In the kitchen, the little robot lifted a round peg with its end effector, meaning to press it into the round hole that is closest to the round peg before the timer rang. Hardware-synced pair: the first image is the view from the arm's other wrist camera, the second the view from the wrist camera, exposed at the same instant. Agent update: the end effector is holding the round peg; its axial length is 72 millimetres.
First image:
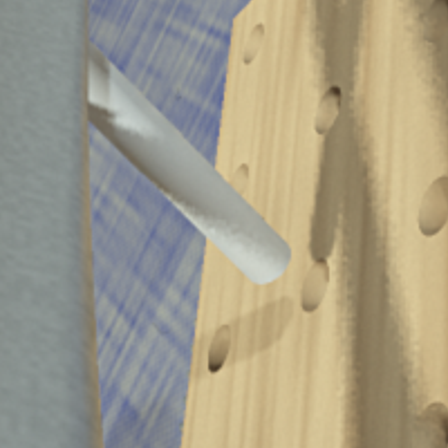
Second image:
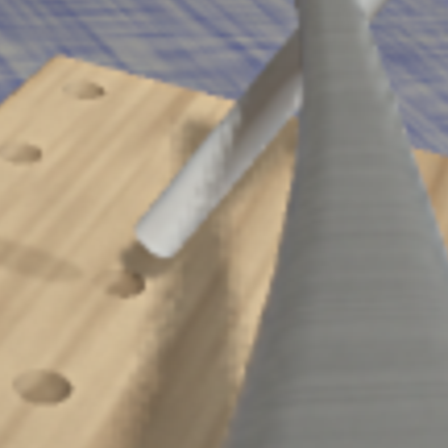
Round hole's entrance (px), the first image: (314, 285)
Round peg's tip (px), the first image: (268, 261)
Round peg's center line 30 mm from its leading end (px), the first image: (130, 122)
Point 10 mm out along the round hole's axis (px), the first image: (248, 262)
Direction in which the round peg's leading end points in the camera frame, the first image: [0.62, 0.63, 0.47]
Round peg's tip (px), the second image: (154, 239)
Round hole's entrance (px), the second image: (119, 283)
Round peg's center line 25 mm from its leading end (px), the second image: (265, 106)
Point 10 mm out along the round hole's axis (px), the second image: (128, 222)
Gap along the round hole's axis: 9 mm
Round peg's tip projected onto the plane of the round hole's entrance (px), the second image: (146, 296)
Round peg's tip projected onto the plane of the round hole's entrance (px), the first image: (331, 283)

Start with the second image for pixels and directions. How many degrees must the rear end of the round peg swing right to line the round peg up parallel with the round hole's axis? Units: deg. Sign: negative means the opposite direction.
-28

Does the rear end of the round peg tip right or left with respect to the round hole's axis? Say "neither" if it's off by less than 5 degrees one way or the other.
Right

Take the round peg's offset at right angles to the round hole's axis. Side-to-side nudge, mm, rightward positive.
-4 mm

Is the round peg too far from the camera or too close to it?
Too close to the camera, by 2 mm.

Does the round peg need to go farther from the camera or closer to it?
Farther from the camera, by 2 mm.
